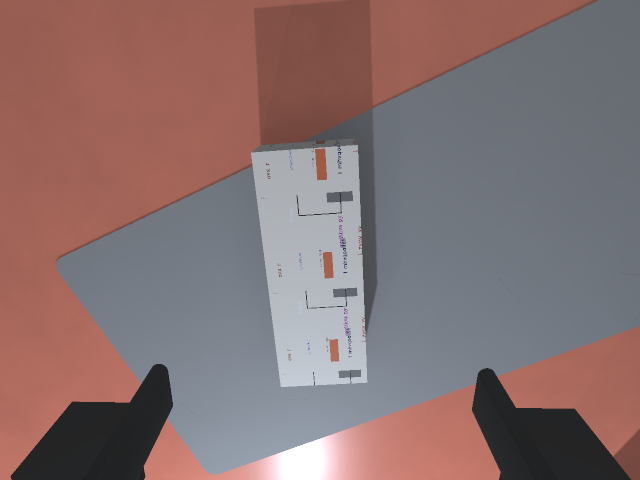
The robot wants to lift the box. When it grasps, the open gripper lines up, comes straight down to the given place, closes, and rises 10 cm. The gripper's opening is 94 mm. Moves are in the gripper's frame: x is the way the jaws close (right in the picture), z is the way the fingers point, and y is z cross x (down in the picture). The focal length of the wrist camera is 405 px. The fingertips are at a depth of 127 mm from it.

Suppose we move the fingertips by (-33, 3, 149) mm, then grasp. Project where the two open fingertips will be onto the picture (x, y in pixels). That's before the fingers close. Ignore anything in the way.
(202, 237) and (344, 238)

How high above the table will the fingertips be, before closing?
12 mm

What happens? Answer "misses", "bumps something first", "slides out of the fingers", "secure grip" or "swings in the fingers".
bumps something first
